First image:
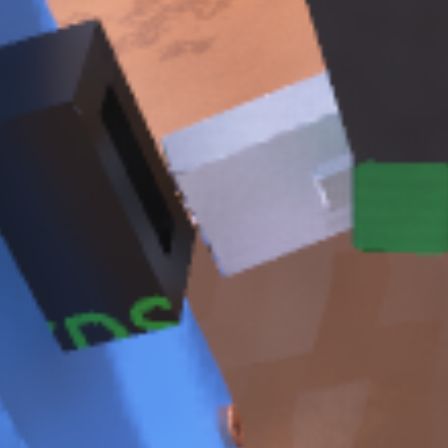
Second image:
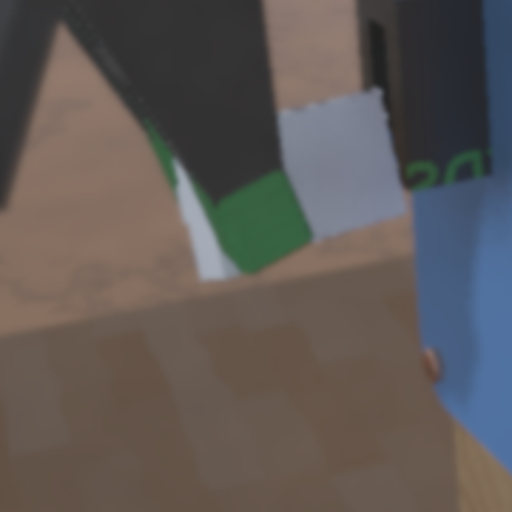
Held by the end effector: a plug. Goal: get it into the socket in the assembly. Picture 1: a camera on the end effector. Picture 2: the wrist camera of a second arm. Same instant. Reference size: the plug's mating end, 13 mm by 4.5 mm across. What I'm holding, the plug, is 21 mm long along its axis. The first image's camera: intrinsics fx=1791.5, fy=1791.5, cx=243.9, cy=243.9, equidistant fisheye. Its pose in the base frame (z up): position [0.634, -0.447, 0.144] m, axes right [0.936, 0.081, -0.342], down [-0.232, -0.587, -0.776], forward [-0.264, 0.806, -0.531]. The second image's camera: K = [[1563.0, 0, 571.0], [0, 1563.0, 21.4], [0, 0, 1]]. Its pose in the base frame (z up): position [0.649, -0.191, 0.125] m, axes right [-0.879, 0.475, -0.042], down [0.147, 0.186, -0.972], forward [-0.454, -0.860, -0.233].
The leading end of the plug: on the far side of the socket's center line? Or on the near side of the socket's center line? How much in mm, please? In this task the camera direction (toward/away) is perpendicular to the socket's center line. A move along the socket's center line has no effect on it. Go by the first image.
far side, 5.9 mm
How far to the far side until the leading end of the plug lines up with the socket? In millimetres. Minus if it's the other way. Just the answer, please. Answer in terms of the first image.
-5.9
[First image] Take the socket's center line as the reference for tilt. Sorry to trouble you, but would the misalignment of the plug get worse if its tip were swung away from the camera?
No
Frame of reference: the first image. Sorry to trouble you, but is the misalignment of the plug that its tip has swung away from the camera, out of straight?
No
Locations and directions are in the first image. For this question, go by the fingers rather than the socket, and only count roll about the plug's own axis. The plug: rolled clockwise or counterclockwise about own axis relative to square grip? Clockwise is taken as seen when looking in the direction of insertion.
counterclockwise
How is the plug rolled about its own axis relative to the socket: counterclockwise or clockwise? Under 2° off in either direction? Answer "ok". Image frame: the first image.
counterclockwise
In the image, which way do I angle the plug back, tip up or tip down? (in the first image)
Tip up
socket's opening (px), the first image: (138, 171)
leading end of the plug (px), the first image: (192, 209)
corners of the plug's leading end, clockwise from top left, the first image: (158, 135), (212, 239), (224, 280), (169, 177)
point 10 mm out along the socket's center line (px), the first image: (267, 137)
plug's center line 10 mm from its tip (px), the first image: (314, 161)
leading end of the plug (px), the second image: (383, 152)
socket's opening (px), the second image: (380, 84)
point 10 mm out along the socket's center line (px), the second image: (288, 100)
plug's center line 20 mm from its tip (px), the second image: (207, 200)
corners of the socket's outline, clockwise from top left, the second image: (367, 17), (384, 26), (393, 151), (376, 140)
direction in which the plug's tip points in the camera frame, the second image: [0.75, -0.17, 0.64]
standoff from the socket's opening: 1.4 mm
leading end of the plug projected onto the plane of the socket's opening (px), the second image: (396, 150)
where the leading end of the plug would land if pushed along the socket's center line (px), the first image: (174, 214)
